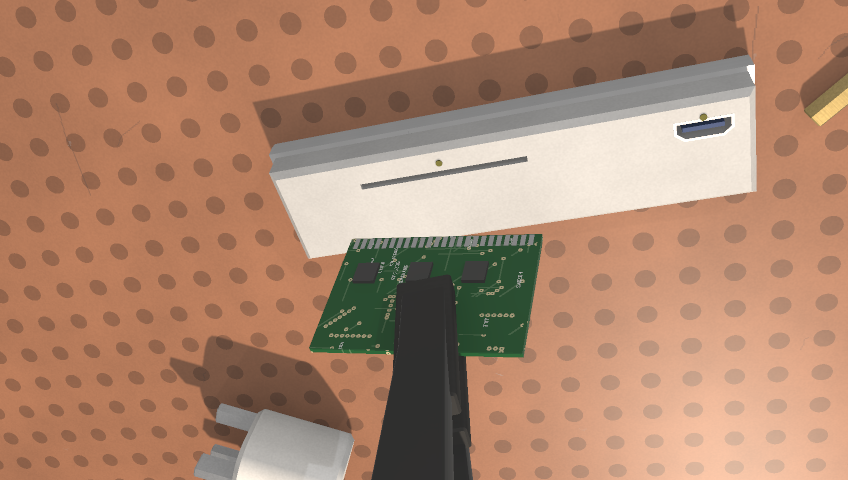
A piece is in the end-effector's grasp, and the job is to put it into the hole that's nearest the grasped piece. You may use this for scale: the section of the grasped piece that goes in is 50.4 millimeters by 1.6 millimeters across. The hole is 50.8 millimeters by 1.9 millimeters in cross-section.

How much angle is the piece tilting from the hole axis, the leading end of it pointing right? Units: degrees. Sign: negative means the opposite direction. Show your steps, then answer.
Leading end at [444, 238]
10 mm back along its center line: [435, 266]
If it were straight, that would be at [441, 263]
The difference has a component of 4.7 px left
At about 4.09 px/mm, that's 4.7 / 4.09 = 1.1 mm
Its tail end leans asin(1.1 / 10) = 6° that way, so its leading end points right
=> +6
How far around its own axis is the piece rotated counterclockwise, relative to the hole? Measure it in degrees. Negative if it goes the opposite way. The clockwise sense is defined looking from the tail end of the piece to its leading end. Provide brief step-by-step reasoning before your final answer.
Across its leading end, its midline runs from [355, 240] to [540, 235]
Matched to the hole, that would run from [355, 242] to [540, 233]
So it's rolled about 1° clockwise
=> -1
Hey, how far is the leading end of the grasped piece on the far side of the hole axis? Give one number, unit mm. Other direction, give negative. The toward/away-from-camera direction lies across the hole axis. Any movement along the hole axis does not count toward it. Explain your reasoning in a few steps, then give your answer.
Leading end at [444, 238], hole at [442, 173]
Gap along the axis ≈ 37.6 mm
Pushed straight in, it lands at [453, 156]
Its miss has a component of 17.7 px to the near side
Scale that way ≈ 2.85 px/mm
Offset = 17.7 / 2.85 = 6.2 mm
=> -6.2
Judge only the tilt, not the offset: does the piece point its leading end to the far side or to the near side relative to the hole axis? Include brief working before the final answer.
If it were straight, the piece would be seen about 39° from end-on
It's seen about 47° from end-on
Its tail end leans 47 - 39 = 8° to the far side, so its leading end points to the near side
=> near side
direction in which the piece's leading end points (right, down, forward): [0.22, -0.71, 0.67]
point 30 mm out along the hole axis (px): [433, 236]
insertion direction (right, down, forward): [0.09, -0.63, 0.77]
